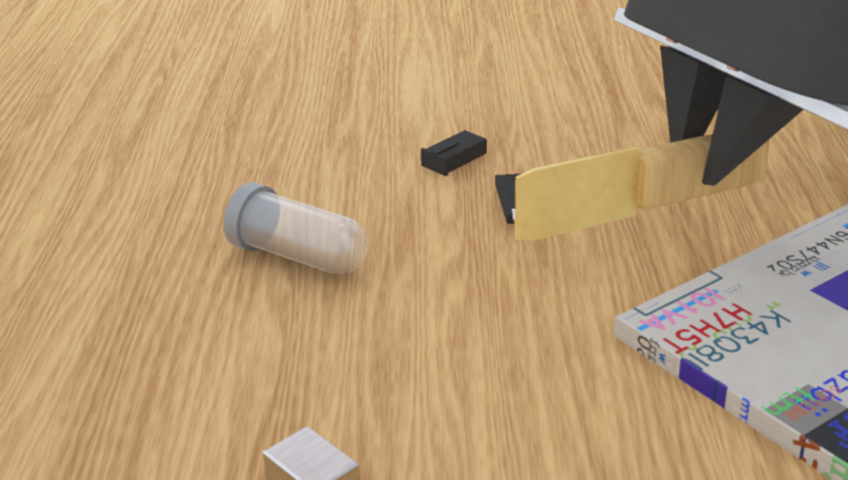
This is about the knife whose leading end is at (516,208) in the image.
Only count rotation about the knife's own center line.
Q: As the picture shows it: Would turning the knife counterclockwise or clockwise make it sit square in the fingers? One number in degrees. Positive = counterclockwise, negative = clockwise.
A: -6.4
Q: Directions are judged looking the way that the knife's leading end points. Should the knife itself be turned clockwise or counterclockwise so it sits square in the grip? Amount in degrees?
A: Counterclockwise, 6.4°
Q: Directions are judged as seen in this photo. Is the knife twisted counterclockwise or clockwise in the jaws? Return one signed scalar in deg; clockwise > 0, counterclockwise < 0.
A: -6.4
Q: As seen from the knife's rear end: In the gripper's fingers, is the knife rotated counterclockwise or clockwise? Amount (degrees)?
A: Clockwise, 6.4°
